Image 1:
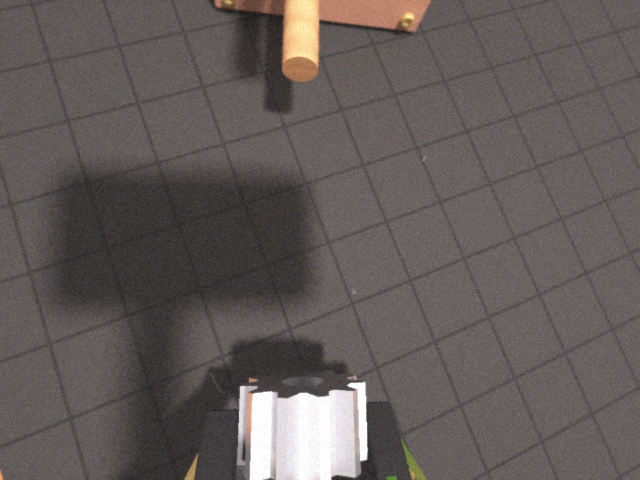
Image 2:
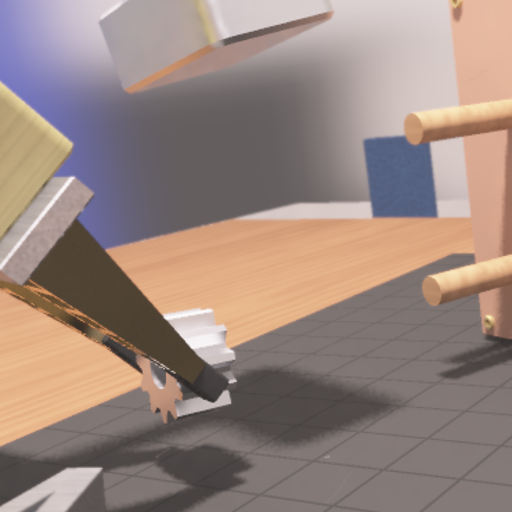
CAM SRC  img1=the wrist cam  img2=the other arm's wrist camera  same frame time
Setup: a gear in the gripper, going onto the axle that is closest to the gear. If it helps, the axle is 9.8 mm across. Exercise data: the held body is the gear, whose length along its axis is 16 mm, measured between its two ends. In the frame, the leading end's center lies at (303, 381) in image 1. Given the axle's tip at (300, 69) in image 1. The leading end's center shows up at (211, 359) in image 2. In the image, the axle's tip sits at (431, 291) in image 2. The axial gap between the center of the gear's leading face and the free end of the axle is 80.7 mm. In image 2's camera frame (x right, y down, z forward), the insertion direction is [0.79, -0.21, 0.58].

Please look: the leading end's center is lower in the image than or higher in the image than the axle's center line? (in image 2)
Lower
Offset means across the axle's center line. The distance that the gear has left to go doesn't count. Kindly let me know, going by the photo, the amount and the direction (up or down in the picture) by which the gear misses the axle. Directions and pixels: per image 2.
Down, 1.9 mm
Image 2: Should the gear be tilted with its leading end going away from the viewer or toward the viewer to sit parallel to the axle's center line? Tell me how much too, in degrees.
2° toward
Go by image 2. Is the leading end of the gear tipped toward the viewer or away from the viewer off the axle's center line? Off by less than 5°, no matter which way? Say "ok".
ok
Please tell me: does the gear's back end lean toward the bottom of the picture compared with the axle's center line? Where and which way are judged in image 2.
No
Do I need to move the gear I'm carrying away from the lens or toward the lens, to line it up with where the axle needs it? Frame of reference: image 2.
I need to move it away from the lens.
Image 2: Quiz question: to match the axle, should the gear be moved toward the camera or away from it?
Away from it
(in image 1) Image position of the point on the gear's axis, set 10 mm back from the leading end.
(303, 427)
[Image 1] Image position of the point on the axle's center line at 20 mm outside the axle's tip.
(298, 138)
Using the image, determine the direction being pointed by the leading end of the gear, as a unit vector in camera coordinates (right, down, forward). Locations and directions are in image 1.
[-0.01, -0.98, 0.21]
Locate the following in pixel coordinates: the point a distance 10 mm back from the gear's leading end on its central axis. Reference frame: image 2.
(177, 366)
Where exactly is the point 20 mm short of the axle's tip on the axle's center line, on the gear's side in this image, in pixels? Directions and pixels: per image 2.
(382, 304)
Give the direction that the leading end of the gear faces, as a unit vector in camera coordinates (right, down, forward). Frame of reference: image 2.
[0.78, -0.15, 0.60]
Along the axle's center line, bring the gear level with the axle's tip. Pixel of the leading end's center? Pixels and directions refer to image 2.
(437, 295)
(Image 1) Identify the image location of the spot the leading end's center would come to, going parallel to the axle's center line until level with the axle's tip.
(309, 73)
